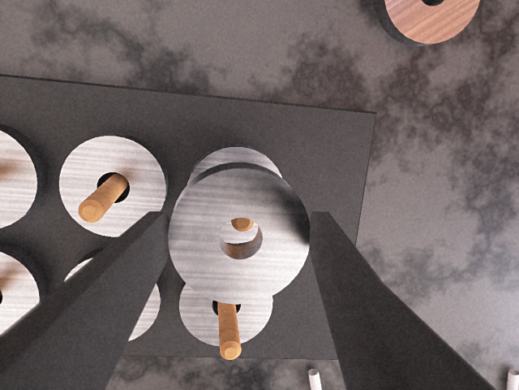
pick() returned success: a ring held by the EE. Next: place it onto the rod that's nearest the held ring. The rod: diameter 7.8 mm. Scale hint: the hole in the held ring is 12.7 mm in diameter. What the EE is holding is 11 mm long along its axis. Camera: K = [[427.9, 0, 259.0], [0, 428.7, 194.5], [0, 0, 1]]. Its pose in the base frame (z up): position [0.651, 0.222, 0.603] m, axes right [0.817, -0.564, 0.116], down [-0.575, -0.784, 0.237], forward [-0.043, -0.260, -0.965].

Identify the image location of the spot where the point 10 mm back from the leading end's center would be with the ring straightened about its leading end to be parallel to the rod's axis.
(240, 237)

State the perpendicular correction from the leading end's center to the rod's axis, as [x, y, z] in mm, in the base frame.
[1.1, -2.3, 0.0]

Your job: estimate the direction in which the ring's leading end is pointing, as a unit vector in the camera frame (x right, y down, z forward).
[-0.12, -0.24, 0.96]

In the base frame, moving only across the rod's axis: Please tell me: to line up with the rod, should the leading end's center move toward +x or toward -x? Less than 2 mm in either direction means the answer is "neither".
neither

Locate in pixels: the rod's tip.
(243, 222)

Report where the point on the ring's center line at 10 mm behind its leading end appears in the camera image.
(240, 237)

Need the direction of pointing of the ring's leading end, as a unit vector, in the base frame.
[0.00, 0.00, -1.00]

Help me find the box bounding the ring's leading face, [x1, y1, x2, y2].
[171, 161, 302, 287]

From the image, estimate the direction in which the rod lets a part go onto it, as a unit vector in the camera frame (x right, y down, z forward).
[-0.12, -0.24, 0.96]

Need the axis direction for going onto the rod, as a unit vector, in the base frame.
[0.00, 0.00, -1.00]

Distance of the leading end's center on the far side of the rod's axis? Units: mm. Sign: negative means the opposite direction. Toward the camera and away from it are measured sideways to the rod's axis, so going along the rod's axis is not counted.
-2

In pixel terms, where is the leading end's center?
(238, 226)

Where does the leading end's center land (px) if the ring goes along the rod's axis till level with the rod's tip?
(236, 218)

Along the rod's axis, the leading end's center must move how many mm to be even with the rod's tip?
9 mm

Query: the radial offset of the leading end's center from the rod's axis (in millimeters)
3 mm
